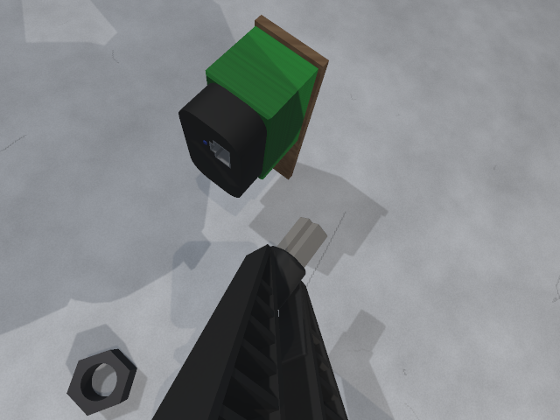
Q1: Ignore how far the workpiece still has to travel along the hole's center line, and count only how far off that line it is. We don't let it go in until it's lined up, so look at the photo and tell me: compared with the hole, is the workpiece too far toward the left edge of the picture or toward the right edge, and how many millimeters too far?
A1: Toward the right edge, 44 mm
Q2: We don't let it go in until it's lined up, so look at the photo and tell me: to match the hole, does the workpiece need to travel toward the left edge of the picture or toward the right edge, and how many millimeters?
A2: Toward the left edge, 44 mm
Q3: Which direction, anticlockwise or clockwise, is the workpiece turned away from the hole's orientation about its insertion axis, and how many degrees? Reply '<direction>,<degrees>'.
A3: clockwise,38.1
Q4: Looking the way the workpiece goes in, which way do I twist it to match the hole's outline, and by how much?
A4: Counterclockwise, 38.1°
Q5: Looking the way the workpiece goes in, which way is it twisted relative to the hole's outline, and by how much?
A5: Clockwise, 38.1°
